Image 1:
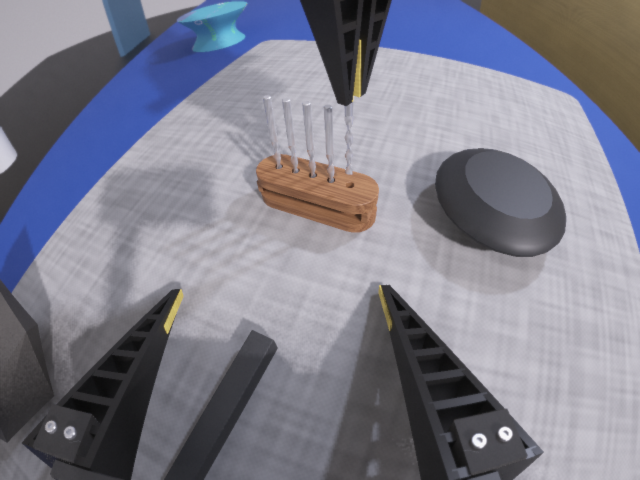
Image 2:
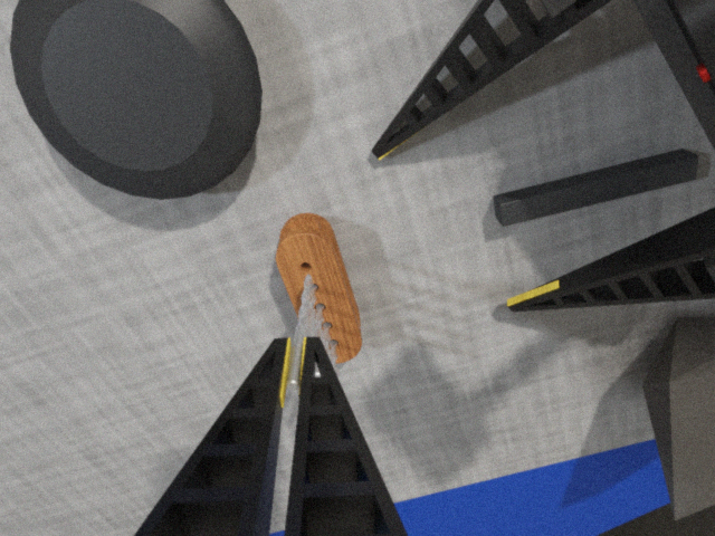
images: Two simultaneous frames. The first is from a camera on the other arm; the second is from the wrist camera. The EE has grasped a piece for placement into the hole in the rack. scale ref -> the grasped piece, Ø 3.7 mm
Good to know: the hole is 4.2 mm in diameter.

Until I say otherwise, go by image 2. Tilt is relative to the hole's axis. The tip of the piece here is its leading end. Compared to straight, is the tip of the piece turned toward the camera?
Yes
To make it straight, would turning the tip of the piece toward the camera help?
No
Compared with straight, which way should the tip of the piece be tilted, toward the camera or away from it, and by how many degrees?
Away from the camera, 2.0°
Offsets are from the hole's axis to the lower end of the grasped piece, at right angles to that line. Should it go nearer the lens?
No
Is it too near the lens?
Yes
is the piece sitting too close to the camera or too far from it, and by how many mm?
too close to the camera, 0.9 mm
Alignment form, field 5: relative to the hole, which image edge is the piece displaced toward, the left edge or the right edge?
Right edge
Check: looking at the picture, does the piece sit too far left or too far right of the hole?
Too far right
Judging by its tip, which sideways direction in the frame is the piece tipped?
Right
